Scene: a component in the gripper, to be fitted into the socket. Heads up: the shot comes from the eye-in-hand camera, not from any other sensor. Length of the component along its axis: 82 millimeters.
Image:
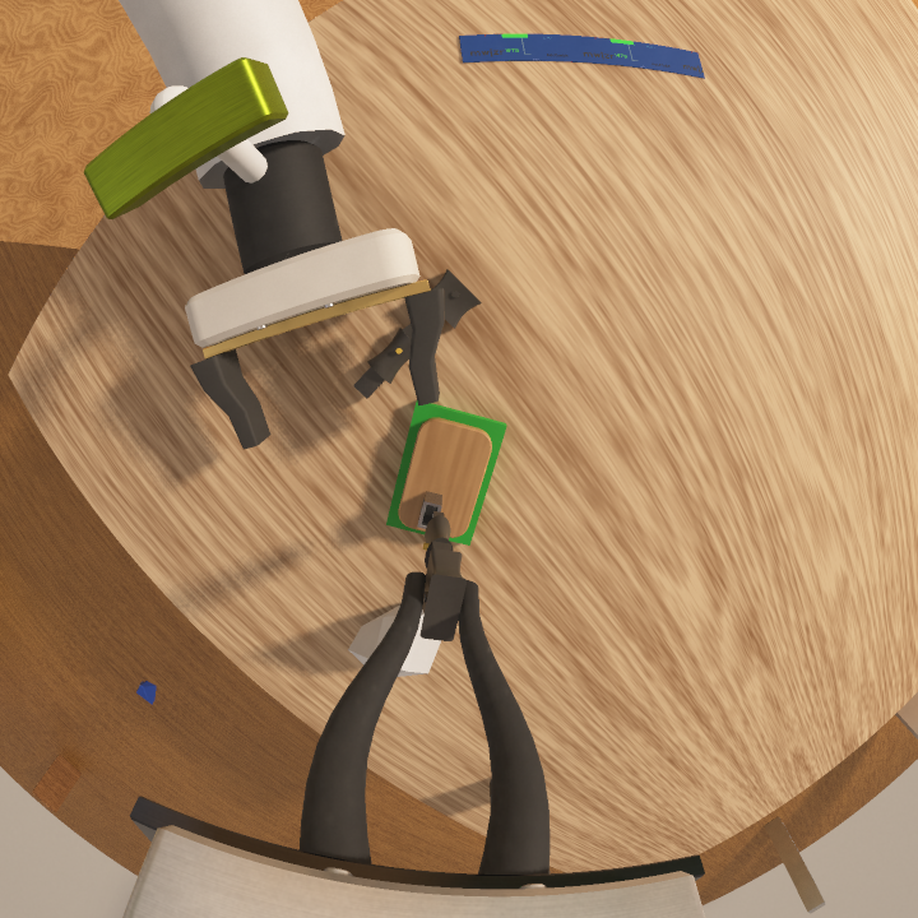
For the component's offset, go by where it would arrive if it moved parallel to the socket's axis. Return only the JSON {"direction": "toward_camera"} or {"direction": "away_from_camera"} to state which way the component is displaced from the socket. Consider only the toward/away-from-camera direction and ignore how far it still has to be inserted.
{"direction": "toward_camera"}
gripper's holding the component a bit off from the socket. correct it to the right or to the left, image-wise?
to the left
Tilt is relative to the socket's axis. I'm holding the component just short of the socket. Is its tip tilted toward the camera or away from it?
Away from the camera.
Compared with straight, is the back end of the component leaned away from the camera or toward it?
Toward the camera
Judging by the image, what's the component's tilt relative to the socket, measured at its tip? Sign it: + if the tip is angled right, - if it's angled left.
-3.0°
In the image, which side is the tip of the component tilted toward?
Left
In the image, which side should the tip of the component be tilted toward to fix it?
Right
